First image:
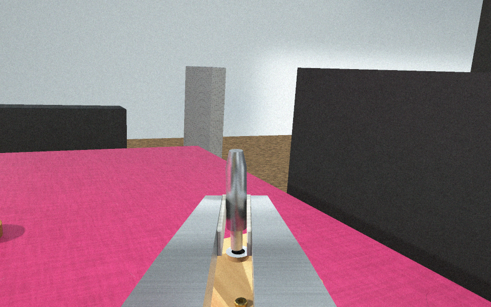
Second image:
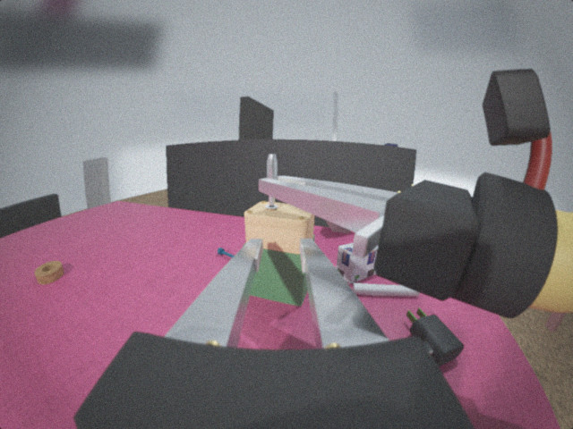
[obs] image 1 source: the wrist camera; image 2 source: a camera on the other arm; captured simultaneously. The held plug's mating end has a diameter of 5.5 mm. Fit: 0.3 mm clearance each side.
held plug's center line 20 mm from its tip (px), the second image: [271, 183]
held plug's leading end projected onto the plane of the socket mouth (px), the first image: [236, 252]
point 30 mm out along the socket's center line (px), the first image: [237, 189]
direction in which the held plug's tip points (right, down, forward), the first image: [0.00, 0.97, 0.25]
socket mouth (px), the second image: [271, 206]
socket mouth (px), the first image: [238, 251]
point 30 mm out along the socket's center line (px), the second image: [271, 174]
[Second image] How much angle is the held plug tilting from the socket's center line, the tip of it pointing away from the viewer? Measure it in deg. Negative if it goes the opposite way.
0
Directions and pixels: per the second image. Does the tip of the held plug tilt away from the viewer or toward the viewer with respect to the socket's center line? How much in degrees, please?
0°
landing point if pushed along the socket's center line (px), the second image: [271, 206]
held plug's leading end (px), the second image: [271, 205]
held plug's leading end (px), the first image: [236, 249]
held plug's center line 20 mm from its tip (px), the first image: [236, 208]
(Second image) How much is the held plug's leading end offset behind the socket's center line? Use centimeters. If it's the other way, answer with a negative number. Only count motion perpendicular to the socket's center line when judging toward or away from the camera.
-0.11
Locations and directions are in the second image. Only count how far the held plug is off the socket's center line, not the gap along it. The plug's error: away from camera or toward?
Toward the camera.
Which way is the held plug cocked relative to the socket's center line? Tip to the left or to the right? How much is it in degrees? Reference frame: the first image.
0°
